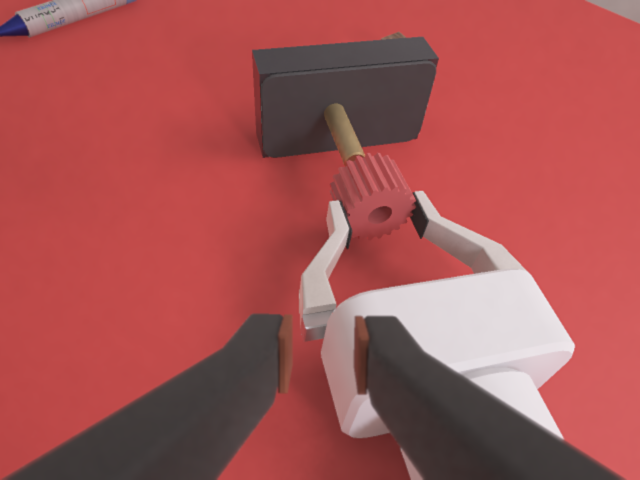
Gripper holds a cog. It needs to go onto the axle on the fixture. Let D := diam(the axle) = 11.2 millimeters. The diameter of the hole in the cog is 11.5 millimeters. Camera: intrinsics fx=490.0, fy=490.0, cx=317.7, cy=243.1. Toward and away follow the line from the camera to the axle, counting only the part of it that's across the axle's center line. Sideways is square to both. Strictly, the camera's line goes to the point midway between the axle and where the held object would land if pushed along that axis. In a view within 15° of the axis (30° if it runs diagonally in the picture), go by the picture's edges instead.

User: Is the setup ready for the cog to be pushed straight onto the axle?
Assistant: Yes. It's lined up and straight, so push it straight on.

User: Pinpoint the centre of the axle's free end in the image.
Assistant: [355, 161]

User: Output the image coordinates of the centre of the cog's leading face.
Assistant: [363, 180]

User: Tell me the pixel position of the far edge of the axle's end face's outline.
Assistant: [358, 168]

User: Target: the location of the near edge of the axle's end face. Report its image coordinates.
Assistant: [352, 155]

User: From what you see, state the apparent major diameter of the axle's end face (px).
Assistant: 20 px

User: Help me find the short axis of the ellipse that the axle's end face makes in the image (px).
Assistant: 14 px

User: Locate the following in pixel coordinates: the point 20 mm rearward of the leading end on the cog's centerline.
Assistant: [378, 210]

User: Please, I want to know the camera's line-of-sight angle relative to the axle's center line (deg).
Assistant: 46.0°

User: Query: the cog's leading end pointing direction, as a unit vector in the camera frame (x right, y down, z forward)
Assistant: [-0.27, -0.75, 0.60]

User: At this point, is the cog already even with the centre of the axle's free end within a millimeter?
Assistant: No

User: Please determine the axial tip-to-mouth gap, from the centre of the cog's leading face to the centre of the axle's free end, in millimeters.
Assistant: 13 mm

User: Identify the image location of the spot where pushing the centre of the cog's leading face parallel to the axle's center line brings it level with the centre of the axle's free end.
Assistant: [355, 162]

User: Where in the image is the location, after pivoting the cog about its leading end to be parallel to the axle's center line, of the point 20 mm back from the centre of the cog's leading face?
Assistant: [376, 211]

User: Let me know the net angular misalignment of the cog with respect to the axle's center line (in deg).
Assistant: 1.5°
